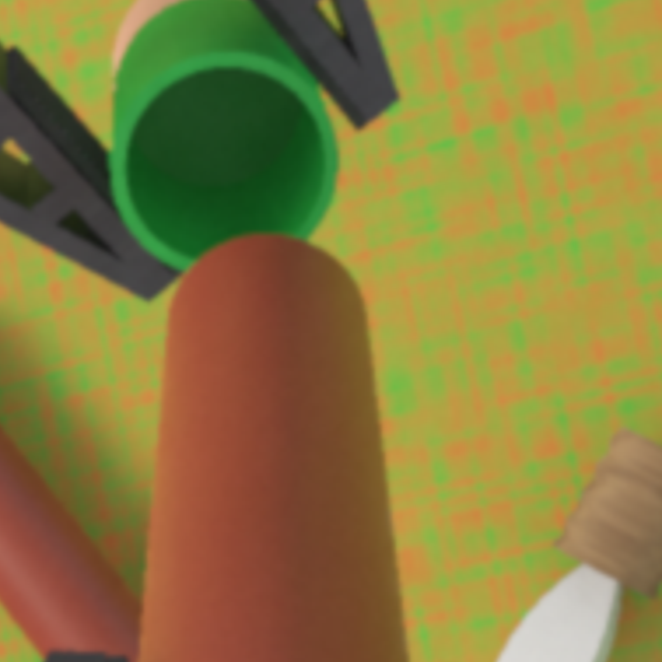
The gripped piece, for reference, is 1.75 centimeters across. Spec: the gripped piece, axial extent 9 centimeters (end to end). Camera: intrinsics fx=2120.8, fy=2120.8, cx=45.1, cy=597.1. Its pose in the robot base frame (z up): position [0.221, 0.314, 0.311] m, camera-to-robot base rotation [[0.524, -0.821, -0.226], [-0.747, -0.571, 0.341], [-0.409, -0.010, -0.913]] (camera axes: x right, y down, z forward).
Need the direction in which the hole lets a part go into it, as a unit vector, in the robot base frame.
[0.17, 0.53, -0.83]
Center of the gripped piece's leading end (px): (266, 329)

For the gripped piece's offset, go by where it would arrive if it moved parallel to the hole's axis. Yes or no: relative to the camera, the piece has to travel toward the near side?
Yes

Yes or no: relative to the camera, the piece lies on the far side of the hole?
Yes
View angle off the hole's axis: 15°
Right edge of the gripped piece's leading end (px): (367, 312)
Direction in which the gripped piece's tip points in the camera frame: [0.08, -0.51, 0.86]

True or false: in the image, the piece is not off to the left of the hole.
True

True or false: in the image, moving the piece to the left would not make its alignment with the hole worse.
True
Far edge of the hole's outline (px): (241, 262)

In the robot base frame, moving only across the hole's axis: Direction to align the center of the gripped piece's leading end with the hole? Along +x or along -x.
+x
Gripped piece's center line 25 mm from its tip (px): (269, 459)
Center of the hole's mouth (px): (225, 167)
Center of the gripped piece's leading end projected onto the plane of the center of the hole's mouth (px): (260, 292)

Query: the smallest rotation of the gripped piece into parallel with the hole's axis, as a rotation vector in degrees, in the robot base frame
[0, 5, 3]
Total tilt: 6°
